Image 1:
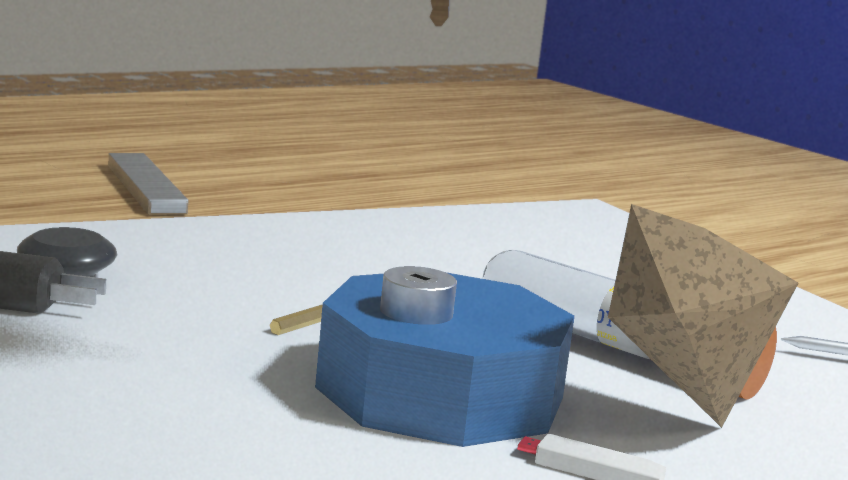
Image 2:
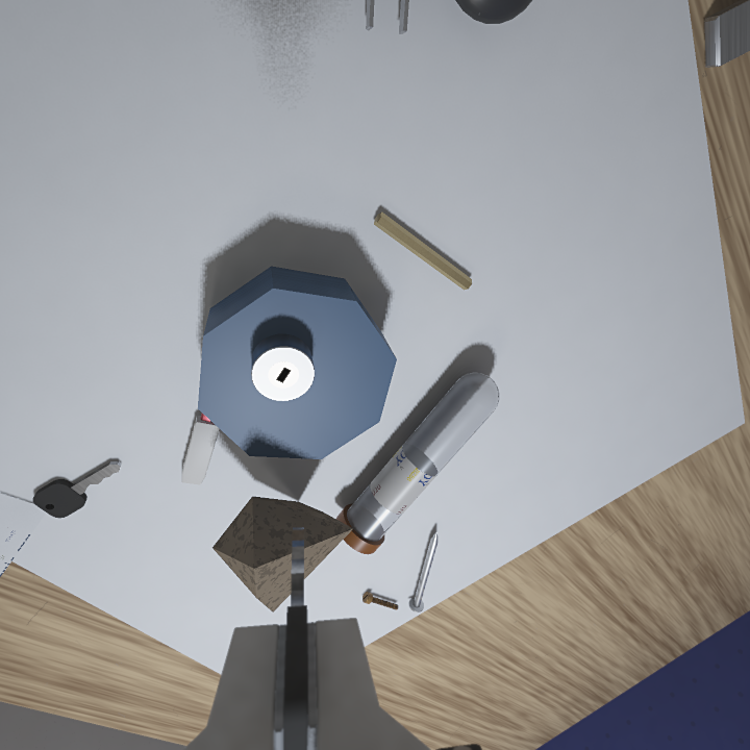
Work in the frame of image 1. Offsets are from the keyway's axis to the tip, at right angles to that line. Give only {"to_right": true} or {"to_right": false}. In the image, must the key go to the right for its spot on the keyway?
{"to_right": true}

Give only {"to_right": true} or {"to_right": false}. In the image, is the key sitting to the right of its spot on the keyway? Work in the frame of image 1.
{"to_right": false}

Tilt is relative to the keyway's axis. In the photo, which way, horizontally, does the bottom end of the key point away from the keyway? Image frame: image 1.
Right
